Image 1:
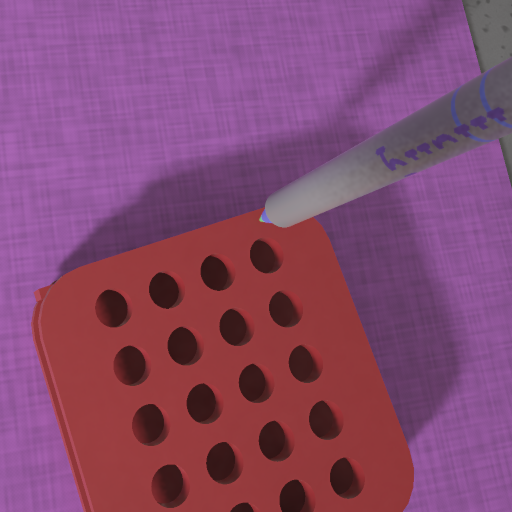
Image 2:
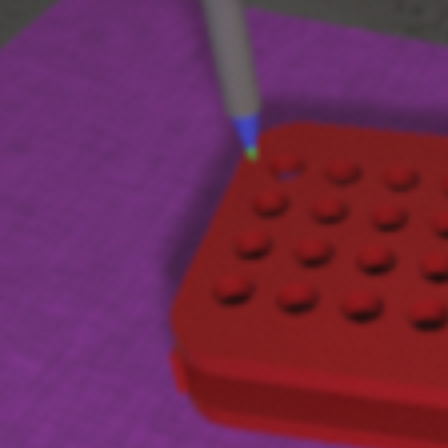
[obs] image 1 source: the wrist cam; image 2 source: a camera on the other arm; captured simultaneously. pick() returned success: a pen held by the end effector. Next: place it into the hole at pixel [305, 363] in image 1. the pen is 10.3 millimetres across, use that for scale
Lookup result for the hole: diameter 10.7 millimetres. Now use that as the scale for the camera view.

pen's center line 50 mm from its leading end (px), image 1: x=327, y=186
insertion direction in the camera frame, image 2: [0.03, 0.75, 0.66]

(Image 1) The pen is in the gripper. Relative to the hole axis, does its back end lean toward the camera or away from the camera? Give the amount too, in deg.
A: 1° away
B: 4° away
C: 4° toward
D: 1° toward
C

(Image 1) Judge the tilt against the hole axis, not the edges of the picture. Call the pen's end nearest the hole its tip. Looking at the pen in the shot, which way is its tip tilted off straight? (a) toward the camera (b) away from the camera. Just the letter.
b
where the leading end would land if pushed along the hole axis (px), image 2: x=253, y=158
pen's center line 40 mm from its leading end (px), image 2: x=230, y=42
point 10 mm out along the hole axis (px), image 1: x=321, y=364
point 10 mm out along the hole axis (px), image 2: x=399, y=150
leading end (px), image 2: x=253, y=157

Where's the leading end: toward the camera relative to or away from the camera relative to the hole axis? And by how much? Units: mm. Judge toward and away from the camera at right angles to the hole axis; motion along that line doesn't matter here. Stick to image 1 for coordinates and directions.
toward, 4.4 mm

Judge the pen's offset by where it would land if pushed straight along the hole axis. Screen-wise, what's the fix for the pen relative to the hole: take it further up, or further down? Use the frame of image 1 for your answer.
Take it further down on the screen.

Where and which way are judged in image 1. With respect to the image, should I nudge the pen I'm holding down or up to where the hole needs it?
down
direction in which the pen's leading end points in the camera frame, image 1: [-0.16, 0.27, 0.95]
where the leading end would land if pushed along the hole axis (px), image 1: x=260, y=219
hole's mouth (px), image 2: x=400, y=179
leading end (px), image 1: x=261, y=219
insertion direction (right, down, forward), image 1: [-0.22, 0.27, 0.94]

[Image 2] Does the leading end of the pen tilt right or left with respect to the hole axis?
right

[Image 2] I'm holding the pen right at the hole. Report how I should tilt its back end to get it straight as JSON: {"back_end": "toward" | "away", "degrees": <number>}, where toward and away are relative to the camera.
{"back_end": "away", "degrees": 3}

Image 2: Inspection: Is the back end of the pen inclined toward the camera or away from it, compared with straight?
The back end is inclined 3° toward the camera.
